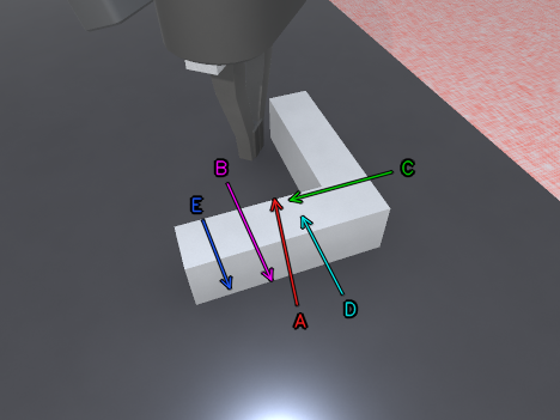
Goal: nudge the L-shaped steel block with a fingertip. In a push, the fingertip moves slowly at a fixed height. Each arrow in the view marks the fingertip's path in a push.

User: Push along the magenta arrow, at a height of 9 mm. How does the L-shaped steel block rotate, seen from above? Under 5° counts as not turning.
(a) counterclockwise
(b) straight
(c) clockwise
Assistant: a
